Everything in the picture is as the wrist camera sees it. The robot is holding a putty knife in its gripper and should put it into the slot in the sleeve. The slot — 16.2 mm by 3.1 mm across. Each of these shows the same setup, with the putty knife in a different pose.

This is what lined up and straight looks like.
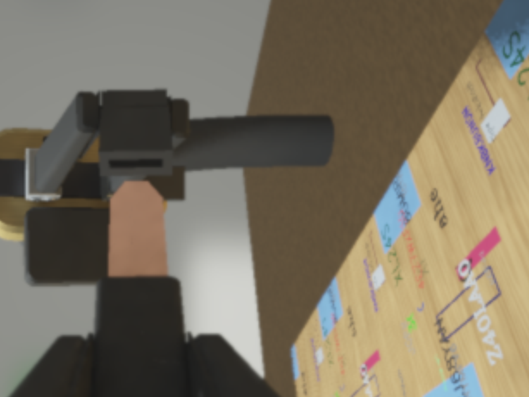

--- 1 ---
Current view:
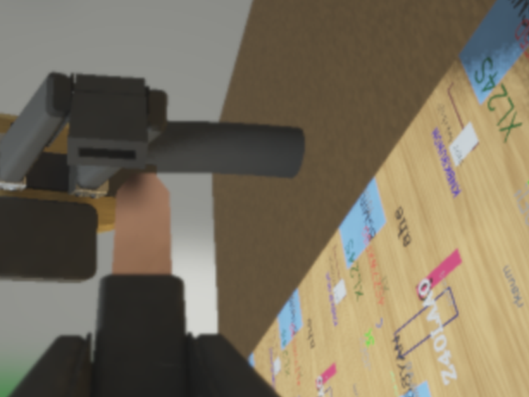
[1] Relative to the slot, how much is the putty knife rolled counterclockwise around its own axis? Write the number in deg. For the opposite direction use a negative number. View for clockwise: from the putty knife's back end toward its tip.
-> +5

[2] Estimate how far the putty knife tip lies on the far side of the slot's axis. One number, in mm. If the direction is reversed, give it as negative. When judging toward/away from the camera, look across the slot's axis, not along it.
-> +6.1
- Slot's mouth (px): (107, 153)
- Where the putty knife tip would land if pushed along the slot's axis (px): (143, 171)
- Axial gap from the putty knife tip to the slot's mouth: 1.4 mm

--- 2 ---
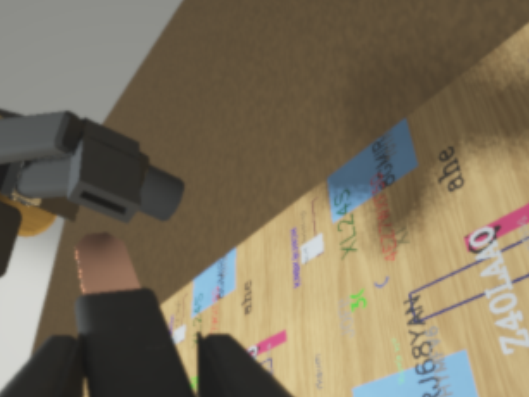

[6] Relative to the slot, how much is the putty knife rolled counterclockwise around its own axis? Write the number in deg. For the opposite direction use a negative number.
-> +28

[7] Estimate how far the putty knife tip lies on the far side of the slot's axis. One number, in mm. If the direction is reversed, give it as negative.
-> +3.5
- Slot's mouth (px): (104, 202)
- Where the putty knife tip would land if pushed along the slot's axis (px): (97, 210)
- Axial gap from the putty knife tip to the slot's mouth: 10.7 mm

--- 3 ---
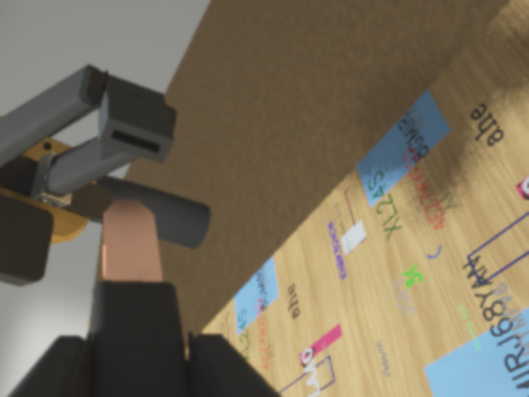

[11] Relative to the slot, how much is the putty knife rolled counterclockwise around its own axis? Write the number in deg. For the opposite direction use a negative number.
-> +17

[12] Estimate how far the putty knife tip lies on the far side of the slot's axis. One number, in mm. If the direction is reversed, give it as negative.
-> +10.0
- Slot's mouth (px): (136, 141)
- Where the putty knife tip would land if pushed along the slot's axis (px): (125, 171)
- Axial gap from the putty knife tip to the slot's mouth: 16.9 mm

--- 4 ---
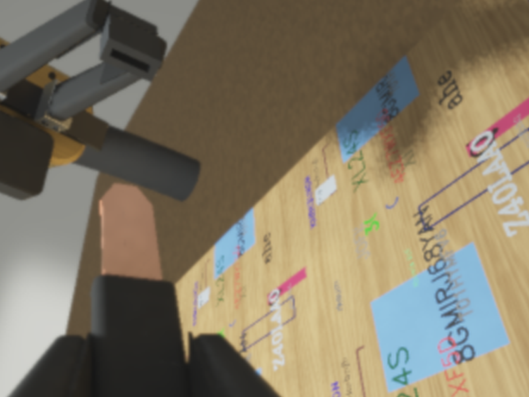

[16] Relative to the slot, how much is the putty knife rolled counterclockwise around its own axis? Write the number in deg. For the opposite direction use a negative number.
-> +12

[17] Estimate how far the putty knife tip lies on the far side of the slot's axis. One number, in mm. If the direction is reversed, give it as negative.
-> +6.1
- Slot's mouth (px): (130, 60)
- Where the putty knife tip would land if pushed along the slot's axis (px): (123, 76)
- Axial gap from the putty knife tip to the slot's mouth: 69.9 mm

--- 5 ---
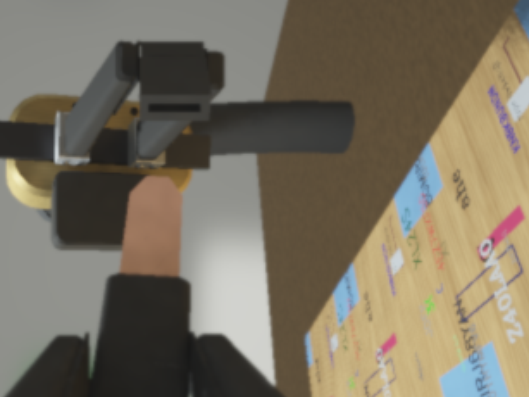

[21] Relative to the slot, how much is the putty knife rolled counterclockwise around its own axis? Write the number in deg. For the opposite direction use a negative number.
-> 0

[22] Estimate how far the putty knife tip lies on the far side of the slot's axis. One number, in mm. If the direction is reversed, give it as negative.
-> +6.0
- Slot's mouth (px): (174, 107)
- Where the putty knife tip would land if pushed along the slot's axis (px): (156, 125)
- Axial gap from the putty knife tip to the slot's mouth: 26.2 mm

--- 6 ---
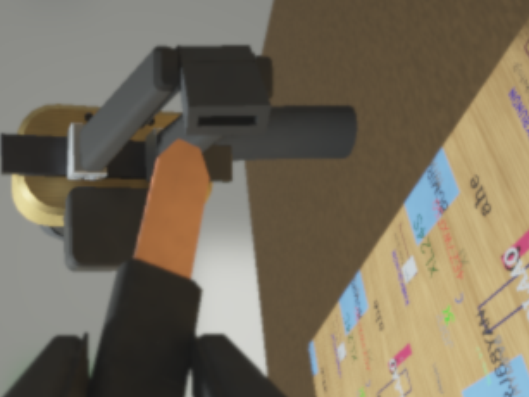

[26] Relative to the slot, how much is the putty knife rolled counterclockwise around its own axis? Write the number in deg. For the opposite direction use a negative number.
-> -25
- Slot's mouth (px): (227, 120)
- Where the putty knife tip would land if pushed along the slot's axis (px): (185, 125)
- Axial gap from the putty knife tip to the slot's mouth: 8.8 mm

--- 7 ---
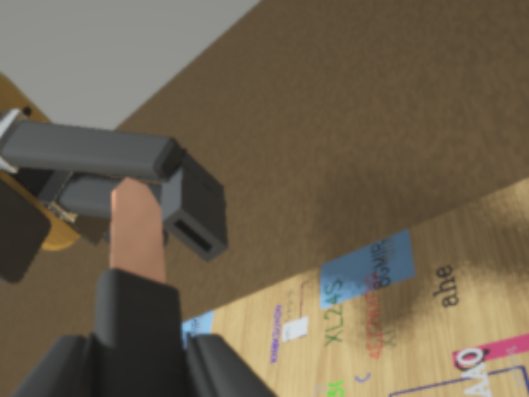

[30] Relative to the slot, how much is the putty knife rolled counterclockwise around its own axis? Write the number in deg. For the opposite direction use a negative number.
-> +15

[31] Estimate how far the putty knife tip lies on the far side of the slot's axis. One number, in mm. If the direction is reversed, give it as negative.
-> -19.3
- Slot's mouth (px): (194, 236)
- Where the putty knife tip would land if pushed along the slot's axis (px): (136, 180)
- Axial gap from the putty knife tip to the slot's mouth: 0.9 mm
